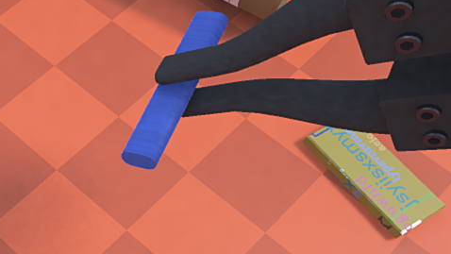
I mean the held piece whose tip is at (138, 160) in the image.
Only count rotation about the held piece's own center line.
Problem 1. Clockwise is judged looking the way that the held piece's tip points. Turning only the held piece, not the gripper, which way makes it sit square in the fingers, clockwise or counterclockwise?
clockwise

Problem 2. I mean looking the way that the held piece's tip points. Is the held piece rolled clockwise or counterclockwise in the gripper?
counterclockwise

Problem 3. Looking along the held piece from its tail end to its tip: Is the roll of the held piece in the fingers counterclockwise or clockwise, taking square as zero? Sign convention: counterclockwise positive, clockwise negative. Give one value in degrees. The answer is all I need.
24

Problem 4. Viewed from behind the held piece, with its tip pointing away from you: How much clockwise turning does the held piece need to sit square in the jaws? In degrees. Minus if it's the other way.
24
